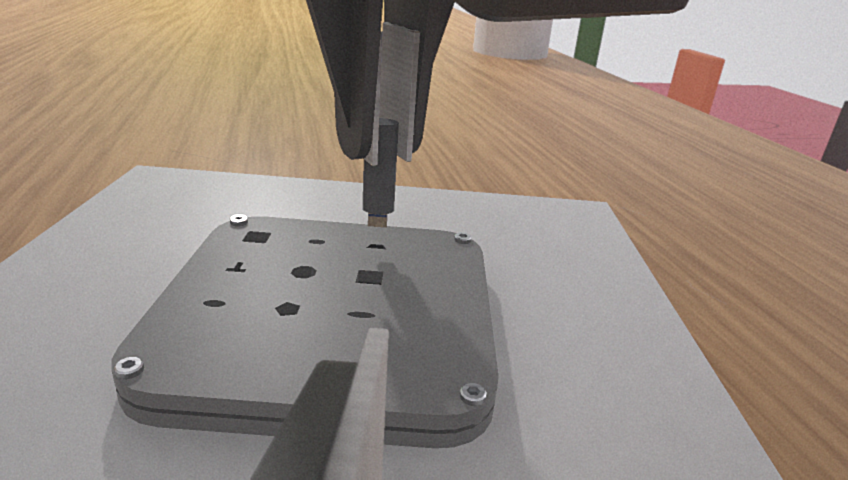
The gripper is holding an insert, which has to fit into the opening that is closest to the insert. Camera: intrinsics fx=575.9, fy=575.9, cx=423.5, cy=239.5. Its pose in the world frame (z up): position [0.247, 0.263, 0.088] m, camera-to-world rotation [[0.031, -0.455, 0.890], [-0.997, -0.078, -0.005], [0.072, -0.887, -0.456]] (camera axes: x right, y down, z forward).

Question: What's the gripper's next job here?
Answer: It's lined up and straight, so push it straight in.
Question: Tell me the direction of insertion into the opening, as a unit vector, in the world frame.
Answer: [0.00, 0.00, -1.00]
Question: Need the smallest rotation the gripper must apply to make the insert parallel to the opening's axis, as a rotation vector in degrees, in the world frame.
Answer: [0, 0, 0]
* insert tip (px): (377, 225)
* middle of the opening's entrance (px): (376, 246)
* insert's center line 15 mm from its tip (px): (379, 173)
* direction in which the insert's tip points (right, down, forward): [-0.07, 0.89, 0.46]
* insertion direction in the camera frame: [-0.07, 0.89, 0.46]
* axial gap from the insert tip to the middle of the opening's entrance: 6.6 mm
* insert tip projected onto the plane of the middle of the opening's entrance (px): (376, 246)
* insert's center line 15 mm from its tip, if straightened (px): (379, 173)
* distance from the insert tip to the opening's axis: 0.1 mm
